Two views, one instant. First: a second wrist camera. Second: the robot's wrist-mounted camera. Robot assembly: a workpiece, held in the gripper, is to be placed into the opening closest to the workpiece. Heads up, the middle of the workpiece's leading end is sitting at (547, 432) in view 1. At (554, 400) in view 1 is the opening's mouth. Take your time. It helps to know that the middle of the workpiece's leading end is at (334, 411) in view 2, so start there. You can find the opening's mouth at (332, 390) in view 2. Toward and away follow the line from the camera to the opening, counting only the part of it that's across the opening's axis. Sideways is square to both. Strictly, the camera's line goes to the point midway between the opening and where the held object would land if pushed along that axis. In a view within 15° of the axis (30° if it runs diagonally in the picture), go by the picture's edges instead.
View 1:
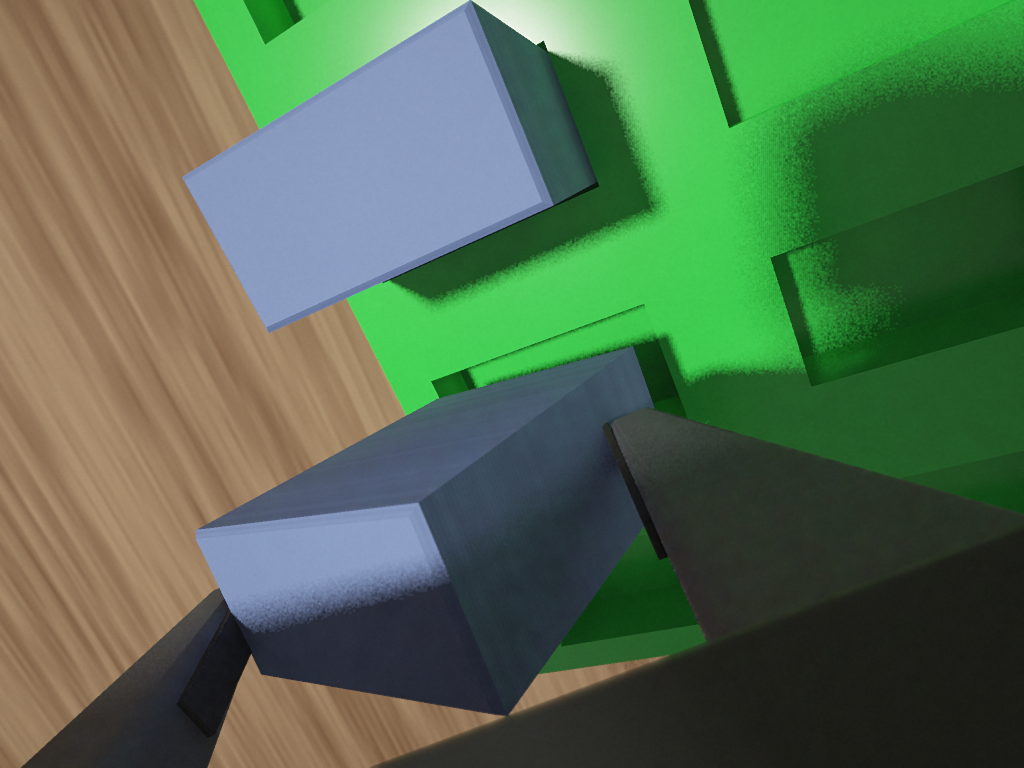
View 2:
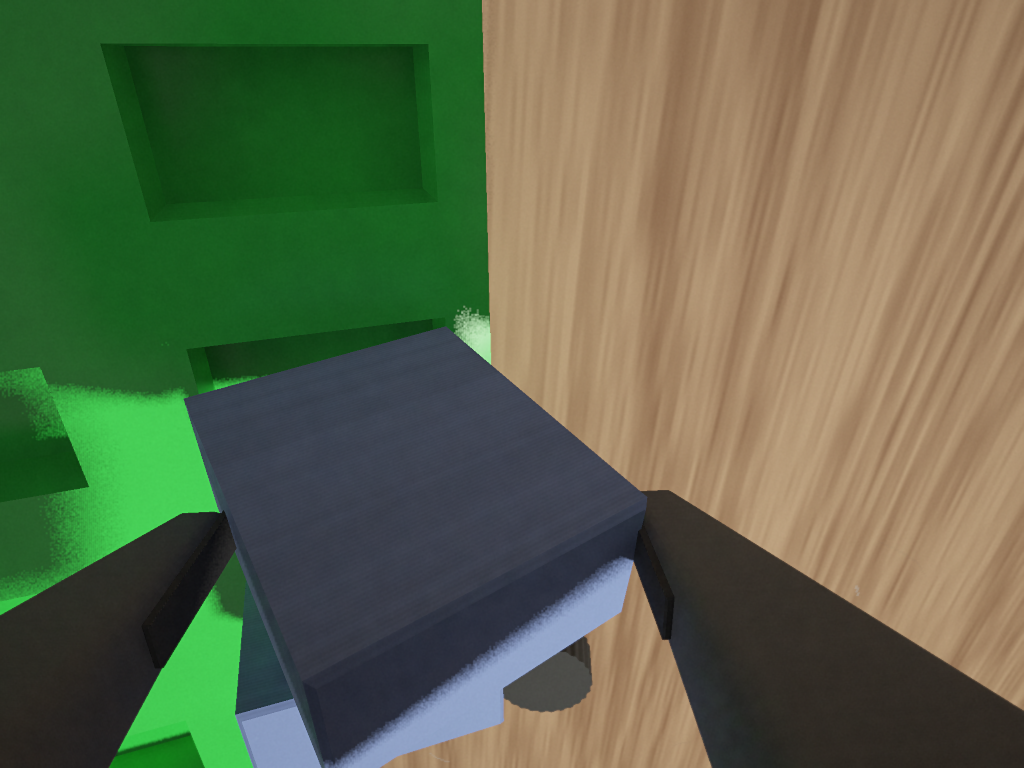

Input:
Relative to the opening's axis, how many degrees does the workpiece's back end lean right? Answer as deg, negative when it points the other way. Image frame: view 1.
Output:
-17
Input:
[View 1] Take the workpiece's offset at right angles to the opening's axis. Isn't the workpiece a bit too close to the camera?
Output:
No
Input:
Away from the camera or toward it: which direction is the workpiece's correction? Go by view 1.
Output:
Toward the camera.
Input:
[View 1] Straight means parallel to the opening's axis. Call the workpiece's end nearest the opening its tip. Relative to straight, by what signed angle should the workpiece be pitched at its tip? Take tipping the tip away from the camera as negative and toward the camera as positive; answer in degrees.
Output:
-7°
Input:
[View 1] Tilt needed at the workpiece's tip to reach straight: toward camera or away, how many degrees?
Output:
Away, 7°
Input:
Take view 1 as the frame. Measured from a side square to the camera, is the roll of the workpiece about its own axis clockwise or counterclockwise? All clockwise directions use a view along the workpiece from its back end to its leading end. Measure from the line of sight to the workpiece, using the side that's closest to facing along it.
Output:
clockwise
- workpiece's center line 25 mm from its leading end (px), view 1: (467, 495)
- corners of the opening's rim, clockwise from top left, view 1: (430, 381), (644, 303), (689, 421), (479, 480)
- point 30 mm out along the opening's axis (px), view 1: (520, 474)
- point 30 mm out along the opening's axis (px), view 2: (344, 478)
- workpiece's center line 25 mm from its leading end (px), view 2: (396, 495)
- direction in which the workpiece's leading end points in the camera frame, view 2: [-0.57, -0.48, 0.66]
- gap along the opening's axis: 11.3 mm
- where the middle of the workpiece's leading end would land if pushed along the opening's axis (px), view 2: (331, 383)
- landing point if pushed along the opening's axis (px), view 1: (557, 407)
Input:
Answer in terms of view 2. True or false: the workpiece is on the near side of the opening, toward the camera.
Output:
True
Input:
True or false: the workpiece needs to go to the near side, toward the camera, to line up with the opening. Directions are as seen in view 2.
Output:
False
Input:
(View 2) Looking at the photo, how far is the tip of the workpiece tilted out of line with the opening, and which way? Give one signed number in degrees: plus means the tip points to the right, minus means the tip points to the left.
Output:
-17°
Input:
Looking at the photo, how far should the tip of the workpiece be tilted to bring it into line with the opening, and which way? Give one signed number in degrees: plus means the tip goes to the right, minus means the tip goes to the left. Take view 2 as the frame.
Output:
17°
